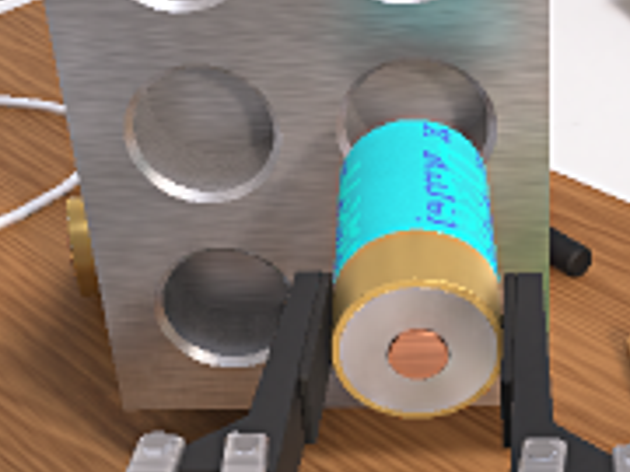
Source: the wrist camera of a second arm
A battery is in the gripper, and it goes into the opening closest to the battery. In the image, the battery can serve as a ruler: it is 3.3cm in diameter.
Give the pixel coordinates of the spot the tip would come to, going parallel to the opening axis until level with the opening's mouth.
[416, 126]
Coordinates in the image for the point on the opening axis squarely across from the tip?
[413, 186]
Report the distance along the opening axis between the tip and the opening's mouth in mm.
26 mm
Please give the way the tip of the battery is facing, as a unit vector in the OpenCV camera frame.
[0.02, -0.52, 0.85]
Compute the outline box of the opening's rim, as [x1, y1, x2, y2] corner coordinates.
[344, 64, 488, 190]
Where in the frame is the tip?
[412, 183]
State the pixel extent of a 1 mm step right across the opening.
4.2
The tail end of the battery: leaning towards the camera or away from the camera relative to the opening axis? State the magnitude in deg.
0.1° towards
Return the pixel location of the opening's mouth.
[416, 129]
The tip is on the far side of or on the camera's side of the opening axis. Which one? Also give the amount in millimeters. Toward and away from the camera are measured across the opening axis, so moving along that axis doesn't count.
1 mm to the camera's side
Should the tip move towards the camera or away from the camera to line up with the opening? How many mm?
1 mm away
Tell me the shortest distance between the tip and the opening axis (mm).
1
